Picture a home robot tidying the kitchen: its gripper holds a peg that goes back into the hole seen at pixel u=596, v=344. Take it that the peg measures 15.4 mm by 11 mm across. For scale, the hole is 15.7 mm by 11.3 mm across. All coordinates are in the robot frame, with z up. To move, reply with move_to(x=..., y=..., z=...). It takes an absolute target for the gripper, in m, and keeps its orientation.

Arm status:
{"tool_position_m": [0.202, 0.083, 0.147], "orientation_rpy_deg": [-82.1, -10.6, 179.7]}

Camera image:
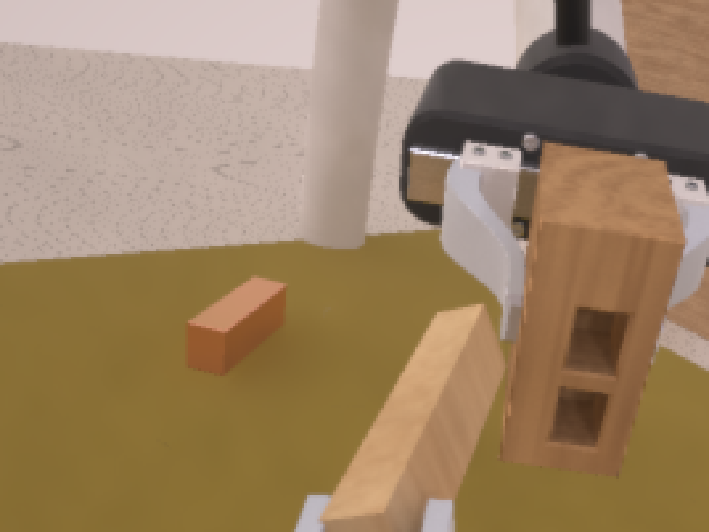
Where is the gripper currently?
[0.202, 0.083, 0.147]
